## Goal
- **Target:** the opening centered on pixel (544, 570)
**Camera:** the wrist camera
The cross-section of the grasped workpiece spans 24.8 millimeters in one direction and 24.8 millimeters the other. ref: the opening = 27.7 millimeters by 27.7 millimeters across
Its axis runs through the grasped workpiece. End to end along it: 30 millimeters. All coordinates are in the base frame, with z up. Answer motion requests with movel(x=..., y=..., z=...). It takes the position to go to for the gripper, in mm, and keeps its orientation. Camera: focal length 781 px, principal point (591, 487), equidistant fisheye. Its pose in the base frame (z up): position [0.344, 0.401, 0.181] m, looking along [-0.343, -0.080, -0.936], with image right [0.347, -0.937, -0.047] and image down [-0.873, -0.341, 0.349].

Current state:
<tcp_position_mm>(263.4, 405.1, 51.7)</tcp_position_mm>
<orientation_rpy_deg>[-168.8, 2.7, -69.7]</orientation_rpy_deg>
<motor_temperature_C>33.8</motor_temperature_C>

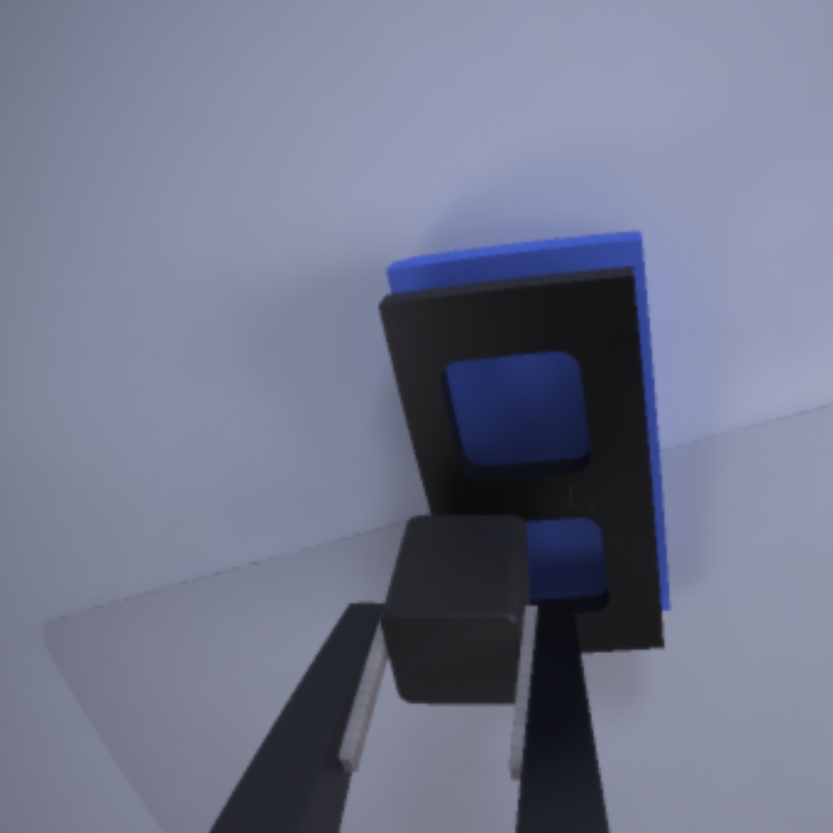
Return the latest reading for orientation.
[-168.8, 2.7, -69.7]

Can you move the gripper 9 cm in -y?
movel(x=263.4, y=315.1, z=51.7)

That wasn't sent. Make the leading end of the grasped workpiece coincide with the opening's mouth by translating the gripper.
movel(x=261.1, y=388.9, z=39.7)
